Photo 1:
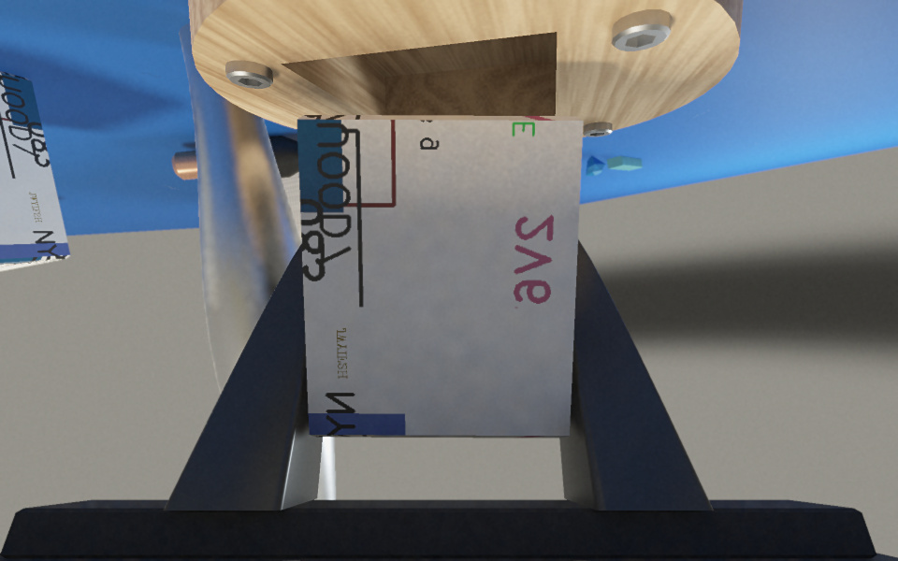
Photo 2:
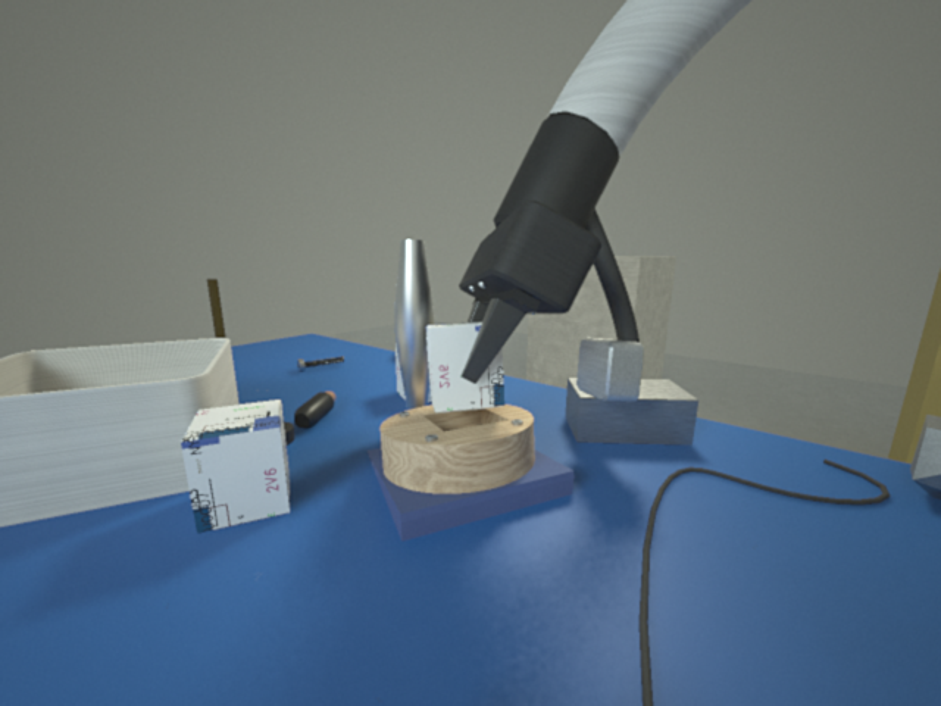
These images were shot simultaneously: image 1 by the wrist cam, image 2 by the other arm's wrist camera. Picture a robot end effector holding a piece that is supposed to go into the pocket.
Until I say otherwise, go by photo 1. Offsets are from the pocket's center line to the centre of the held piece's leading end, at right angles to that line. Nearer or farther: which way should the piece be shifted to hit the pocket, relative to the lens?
Farther
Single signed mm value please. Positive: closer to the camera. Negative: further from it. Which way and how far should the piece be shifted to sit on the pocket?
-1
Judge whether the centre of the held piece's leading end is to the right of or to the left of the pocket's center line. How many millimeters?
0 mm
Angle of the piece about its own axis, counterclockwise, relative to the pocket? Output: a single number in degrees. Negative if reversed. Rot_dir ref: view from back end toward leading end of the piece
-14
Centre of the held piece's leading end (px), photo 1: (442, 143)
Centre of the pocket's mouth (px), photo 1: (444, 95)
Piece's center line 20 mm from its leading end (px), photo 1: (442, 247)
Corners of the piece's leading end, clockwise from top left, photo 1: (304, 114), (575, 116), (525, 161), (362, 160)
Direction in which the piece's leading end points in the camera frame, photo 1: [0.00, -0.99, -0.12]
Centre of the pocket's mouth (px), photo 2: (464, 417)
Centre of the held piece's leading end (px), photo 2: (465, 402)
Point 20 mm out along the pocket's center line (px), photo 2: (462, 386)
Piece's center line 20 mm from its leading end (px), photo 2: (463, 371)
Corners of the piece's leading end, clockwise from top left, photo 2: (432, 399), (489, 394), (503, 406), (436, 413)
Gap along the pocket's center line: 9 mm
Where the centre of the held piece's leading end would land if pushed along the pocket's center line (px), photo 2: (466, 417)
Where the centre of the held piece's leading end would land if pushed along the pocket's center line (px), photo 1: (442, 93)
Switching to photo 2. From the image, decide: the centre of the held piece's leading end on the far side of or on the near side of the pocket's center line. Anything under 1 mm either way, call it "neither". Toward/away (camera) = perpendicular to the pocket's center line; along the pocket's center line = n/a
neither
